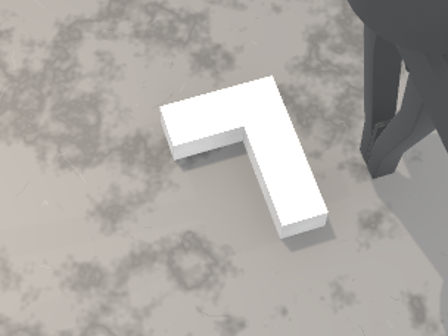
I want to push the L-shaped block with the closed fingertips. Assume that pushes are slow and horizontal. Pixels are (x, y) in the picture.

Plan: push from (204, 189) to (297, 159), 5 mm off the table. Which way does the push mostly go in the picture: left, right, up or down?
right

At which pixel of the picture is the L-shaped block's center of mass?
(252, 145)

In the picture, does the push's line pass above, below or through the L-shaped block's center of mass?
Below it

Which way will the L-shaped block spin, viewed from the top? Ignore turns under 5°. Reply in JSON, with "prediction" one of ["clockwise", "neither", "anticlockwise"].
{"prediction": "anticlockwise"}
